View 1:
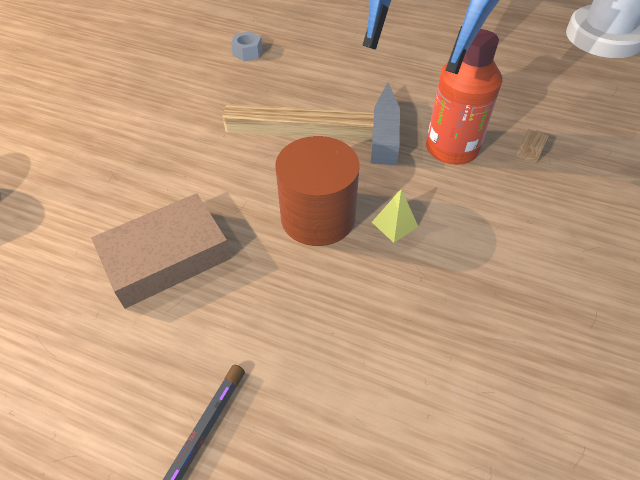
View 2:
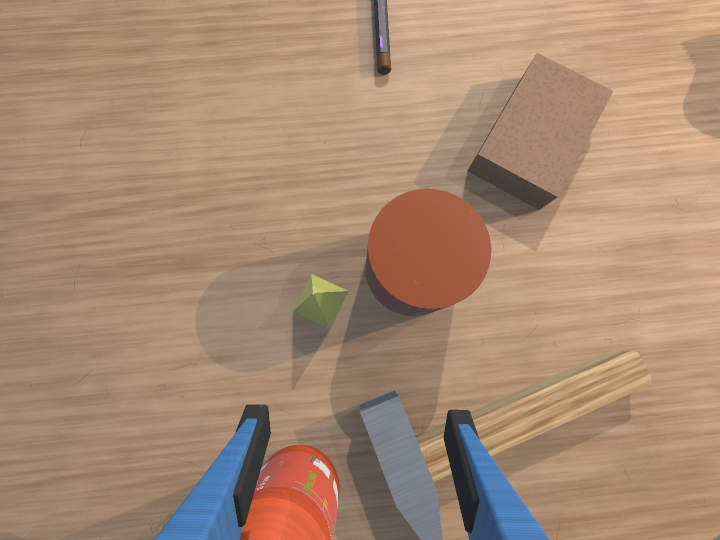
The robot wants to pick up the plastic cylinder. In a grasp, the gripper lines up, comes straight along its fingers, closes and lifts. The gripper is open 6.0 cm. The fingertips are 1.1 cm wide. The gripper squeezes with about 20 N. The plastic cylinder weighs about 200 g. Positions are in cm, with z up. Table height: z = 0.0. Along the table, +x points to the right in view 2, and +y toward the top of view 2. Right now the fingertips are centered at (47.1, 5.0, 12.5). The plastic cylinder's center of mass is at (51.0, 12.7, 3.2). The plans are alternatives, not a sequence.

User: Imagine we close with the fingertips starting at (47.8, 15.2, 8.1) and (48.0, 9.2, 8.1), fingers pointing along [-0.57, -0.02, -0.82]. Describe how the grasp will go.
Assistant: The fingers miss it, and close on air.

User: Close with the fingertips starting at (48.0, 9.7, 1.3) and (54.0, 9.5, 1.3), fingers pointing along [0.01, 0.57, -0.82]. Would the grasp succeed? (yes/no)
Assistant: no

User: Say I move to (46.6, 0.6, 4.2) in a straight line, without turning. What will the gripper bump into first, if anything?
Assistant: The bottle

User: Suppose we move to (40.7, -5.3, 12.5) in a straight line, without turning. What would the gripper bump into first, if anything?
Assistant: Nothing

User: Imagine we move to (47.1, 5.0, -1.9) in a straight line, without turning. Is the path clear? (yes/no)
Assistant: no
